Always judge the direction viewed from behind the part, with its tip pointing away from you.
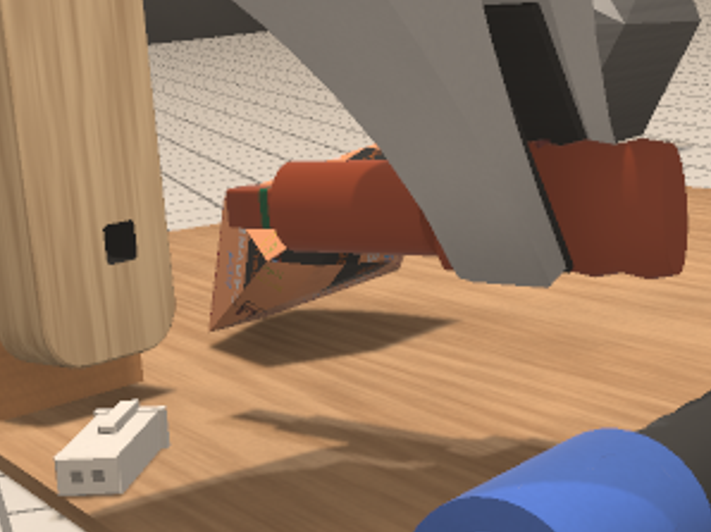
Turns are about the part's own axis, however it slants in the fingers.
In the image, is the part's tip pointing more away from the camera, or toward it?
Away
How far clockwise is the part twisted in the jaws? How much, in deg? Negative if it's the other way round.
27
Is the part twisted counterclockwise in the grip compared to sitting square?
No
